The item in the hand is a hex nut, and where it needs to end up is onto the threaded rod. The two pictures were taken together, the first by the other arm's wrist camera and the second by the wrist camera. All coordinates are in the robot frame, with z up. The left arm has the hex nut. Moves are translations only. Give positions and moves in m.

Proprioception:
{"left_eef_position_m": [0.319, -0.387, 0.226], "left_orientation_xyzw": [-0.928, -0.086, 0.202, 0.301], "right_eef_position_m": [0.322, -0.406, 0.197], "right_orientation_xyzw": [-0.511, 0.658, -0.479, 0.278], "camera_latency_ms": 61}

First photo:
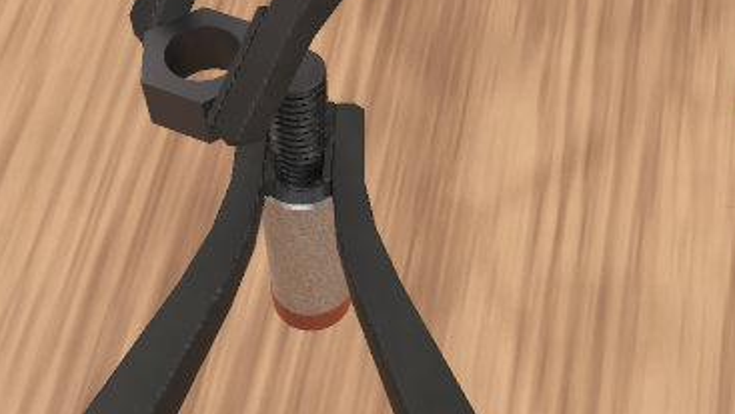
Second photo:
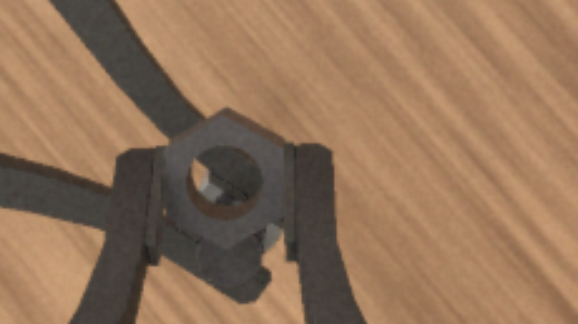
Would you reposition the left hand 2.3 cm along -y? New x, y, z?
[0.319, -0.410, 0.226]
